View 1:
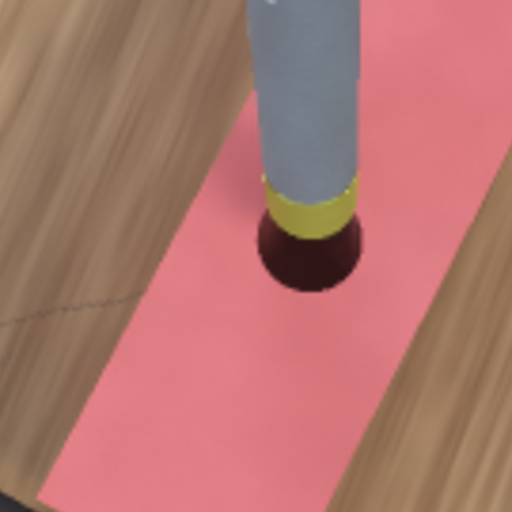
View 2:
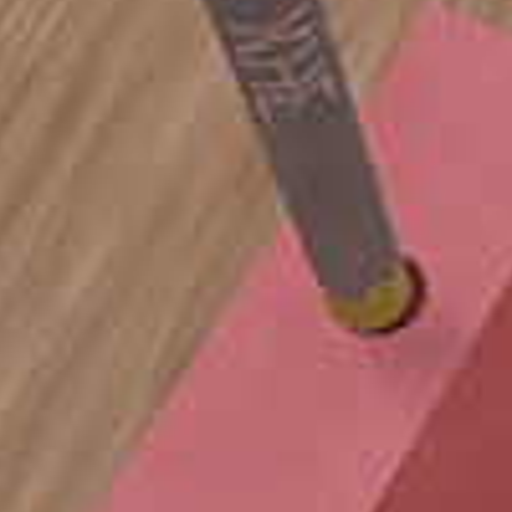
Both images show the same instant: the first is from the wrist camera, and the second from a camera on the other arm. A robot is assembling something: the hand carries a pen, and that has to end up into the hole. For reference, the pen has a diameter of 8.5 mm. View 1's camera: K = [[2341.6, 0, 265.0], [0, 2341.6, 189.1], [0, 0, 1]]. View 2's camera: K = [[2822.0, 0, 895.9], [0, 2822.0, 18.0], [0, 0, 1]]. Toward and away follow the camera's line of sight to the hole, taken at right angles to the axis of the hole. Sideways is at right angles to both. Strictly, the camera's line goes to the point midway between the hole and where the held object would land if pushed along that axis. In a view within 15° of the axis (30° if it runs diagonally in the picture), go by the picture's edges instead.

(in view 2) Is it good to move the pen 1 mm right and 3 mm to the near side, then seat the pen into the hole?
Not yet. That move goes the wrong way. Swing the pen's top 10° to the far side, pivoting on its lower end. Shift the pen 1 mm right and 3 mm to the far side. Then guide it straight in.
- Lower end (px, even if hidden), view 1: (311, 198)
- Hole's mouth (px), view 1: (309, 239)
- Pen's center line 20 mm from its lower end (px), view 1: (308, 124)
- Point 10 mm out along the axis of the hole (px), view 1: (311, 225)
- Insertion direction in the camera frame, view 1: [0.00, 0.16, 0.99]
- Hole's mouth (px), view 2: (377, 292)
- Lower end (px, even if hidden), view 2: (367, 294)
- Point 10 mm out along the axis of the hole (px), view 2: (363, 243)
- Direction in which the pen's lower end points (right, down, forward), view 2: [-0.05, 0.42, 0.91]
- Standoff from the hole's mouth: 5 mm
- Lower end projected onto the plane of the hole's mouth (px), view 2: (375, 319)
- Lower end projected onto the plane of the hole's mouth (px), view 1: (310, 207)

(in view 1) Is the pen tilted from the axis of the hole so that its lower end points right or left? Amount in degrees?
2° right

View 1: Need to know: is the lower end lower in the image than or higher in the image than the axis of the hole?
Higher
